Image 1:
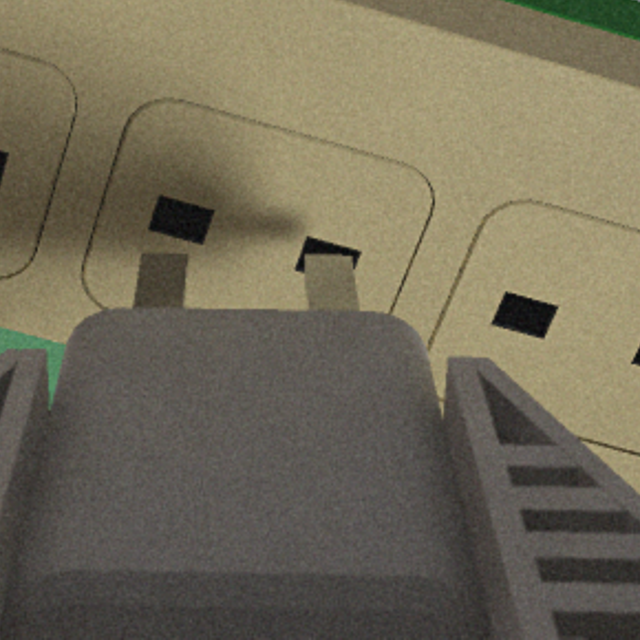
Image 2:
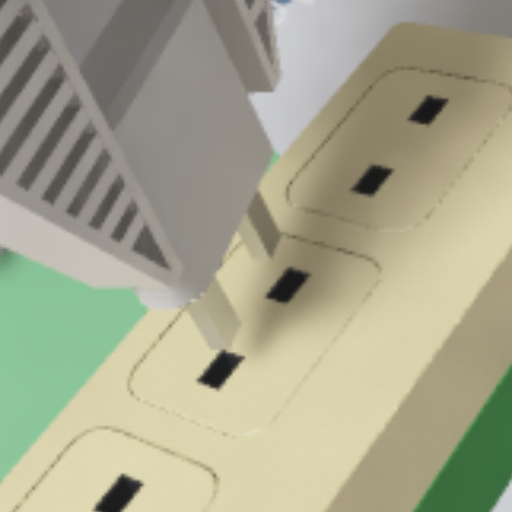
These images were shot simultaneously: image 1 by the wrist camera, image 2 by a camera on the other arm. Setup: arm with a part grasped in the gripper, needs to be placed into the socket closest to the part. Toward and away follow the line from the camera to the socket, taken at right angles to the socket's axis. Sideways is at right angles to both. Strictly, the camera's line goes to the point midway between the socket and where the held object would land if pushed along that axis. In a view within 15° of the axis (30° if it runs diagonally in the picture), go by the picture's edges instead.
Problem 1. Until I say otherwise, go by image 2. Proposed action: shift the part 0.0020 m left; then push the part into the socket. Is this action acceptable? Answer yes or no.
No. Turn the part 16.7° clockwise, as seen from its rear end. Then make that move, and push it straight in.
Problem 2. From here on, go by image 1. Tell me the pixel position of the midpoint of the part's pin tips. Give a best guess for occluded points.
x=246, y=264
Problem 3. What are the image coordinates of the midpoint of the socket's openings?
x=254, y=240
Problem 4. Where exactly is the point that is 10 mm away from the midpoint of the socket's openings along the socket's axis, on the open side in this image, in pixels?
x=254, y=281
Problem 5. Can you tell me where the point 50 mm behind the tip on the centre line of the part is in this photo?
x=244, y=571
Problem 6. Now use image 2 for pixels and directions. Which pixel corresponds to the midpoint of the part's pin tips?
x=248, y=292
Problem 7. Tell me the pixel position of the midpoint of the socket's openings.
x=254, y=326
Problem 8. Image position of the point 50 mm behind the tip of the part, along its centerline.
x=138, y=92
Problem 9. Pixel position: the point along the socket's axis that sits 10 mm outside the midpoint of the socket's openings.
x=235, y=291
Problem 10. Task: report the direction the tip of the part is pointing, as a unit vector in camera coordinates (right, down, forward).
[0.29, 0.71, 0.64]
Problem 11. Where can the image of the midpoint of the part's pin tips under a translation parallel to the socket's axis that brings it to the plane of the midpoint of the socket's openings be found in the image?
x=264, y=322
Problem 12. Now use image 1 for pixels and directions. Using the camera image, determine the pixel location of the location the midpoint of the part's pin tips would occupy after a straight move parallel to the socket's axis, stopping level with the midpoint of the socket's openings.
x=246, y=230
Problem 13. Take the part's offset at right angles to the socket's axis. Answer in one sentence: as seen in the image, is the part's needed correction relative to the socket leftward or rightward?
Its needed correction is rightward.
